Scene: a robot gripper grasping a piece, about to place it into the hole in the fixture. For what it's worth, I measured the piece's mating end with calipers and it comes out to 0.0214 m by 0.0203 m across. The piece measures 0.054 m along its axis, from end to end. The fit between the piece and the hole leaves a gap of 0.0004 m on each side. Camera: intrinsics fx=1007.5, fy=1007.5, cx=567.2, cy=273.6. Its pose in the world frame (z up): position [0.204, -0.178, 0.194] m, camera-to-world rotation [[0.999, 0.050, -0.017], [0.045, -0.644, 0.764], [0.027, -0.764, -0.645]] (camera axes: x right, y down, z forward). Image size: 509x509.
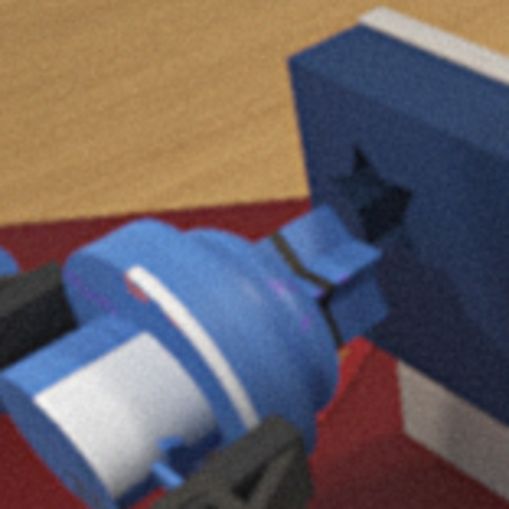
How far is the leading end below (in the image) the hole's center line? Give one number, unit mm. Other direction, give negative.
5.7
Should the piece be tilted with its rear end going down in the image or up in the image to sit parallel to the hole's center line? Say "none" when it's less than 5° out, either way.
none
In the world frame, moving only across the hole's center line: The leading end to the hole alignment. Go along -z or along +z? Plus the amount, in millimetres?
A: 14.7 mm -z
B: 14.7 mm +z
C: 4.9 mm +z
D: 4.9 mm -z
C
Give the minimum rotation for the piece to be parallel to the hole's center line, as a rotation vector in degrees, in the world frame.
[0, 0, 2]
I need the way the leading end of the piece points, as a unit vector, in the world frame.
[0.59, 0.81, -0.01]
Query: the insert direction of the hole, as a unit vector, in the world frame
[0.57, 0.82, 0.00]
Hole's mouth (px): (376, 203)
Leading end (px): (350, 261)
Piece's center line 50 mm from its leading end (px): (78, 432)
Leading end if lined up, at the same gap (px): (334, 231)
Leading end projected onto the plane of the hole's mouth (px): (391, 233)
